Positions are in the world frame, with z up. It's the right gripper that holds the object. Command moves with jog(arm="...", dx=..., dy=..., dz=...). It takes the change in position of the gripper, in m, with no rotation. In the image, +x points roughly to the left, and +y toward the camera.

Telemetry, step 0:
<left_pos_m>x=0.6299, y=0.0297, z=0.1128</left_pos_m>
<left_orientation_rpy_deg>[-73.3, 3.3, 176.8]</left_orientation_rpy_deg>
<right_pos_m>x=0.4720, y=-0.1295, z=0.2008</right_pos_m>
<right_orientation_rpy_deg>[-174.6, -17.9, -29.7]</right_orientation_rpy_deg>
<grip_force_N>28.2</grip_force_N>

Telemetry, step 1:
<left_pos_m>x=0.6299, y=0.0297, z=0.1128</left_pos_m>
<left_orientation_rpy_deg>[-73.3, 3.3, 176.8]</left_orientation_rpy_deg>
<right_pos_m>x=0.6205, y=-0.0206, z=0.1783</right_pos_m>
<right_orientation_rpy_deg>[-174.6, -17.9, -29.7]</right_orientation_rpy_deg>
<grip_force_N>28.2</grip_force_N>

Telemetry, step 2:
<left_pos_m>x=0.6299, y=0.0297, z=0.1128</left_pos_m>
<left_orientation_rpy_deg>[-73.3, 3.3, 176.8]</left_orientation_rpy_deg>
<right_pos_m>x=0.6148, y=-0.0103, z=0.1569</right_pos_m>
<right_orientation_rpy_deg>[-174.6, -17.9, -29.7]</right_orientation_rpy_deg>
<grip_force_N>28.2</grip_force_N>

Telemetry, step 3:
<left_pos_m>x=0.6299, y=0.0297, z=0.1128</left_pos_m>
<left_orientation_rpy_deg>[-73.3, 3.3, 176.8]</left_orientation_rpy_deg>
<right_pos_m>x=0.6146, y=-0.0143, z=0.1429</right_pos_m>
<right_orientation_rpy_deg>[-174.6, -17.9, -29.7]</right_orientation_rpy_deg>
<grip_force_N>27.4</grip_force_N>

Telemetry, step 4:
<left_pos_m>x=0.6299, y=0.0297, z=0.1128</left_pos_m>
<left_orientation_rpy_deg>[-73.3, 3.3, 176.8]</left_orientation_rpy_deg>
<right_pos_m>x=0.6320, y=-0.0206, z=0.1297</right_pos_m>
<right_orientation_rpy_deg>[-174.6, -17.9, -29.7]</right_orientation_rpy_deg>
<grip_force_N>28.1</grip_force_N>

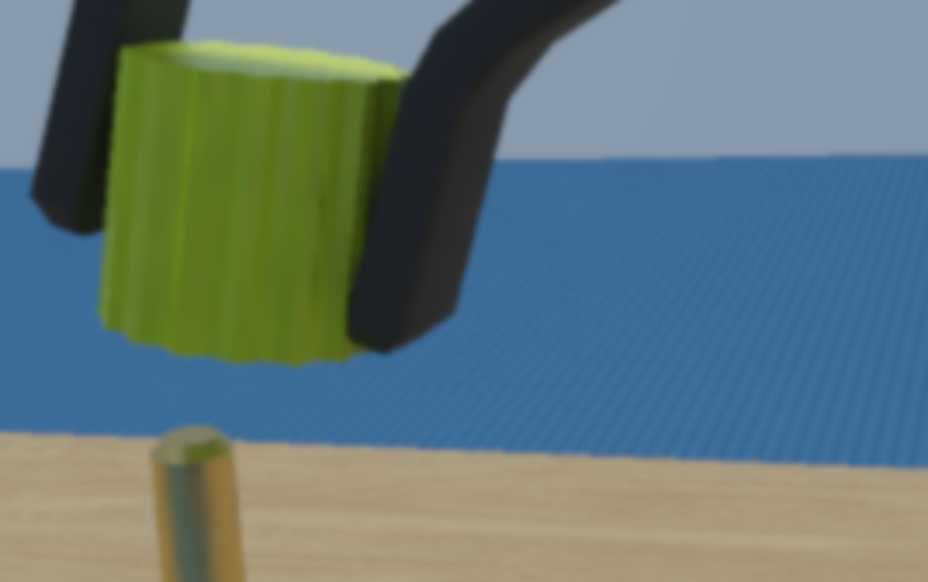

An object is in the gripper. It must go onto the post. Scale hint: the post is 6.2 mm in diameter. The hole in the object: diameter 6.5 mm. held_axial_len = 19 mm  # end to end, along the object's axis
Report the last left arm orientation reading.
[-73.3, 3.3, 176.8]

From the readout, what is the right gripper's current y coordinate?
-0.0206 m

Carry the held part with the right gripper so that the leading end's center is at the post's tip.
jog(arm="right", dx=0.0044, dy=0.0005, dz=-0.0075)
